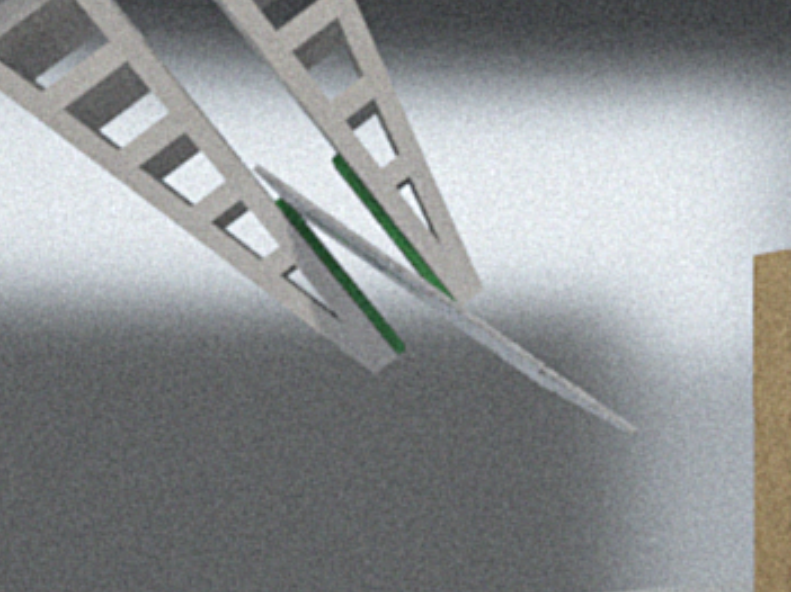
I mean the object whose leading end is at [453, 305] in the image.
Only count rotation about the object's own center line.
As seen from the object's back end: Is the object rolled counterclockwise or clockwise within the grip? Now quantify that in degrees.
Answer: Clockwise, 17.0 degrees
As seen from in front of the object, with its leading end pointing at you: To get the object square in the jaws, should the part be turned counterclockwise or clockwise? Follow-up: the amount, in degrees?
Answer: Clockwise, 17.0 degrees
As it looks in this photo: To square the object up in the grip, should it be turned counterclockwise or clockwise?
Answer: Clockwise
